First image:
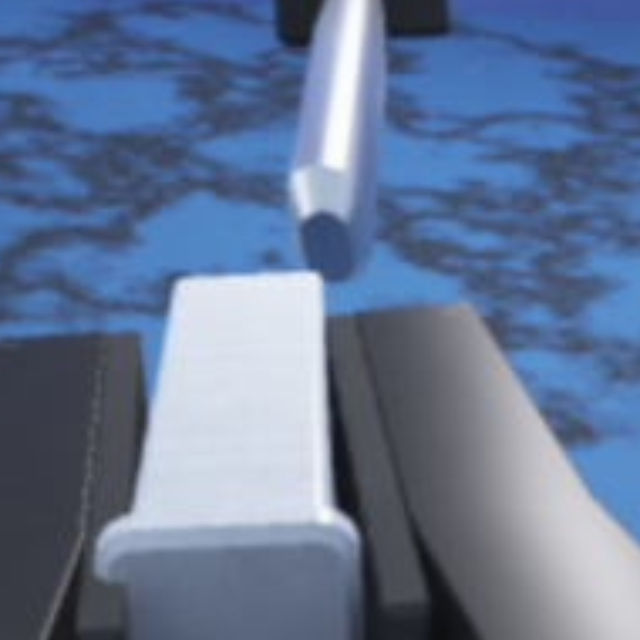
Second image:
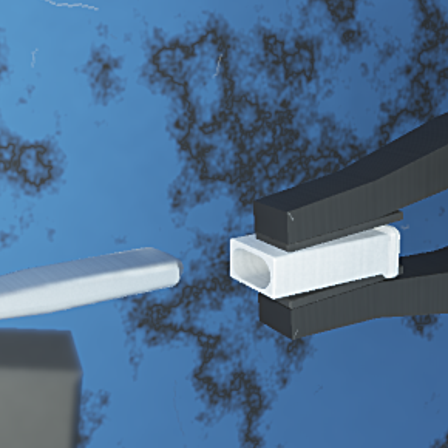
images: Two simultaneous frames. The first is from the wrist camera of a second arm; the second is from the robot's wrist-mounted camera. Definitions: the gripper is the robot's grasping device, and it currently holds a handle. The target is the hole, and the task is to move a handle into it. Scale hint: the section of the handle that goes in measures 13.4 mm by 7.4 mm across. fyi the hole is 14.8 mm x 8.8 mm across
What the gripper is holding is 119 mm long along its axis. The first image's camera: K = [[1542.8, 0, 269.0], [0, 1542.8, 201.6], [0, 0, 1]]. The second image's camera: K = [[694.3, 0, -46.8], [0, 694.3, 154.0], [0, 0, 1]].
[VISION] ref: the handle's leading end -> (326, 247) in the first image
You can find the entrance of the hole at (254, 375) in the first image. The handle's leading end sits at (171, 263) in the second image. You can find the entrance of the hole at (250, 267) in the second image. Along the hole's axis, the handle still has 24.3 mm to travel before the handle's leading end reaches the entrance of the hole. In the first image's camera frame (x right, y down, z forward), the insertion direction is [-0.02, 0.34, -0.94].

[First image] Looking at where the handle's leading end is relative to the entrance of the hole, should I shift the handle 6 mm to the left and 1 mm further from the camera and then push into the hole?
No. Swing the handle's tail end 5 degrees to the left and 11 degrees further from the camera, pivoting on its leading end. Roll it 6 degrees anticlockwise, as seen from its tail end. Then make that move, and slide it straight in.

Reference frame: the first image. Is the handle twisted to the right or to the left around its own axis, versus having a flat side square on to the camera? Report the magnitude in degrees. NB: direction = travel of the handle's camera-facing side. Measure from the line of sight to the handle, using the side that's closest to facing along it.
Left, 15 degrees
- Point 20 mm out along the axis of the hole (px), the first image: (260, 277)
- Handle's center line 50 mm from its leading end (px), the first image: (354, 26)
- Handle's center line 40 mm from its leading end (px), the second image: (38, 290)
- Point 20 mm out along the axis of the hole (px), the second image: (184, 282)
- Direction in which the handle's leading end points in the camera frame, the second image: [0.89, -0.08, 0.45]
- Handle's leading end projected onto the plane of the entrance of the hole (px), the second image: (252, 247)
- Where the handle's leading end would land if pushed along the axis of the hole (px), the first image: (332, 362)
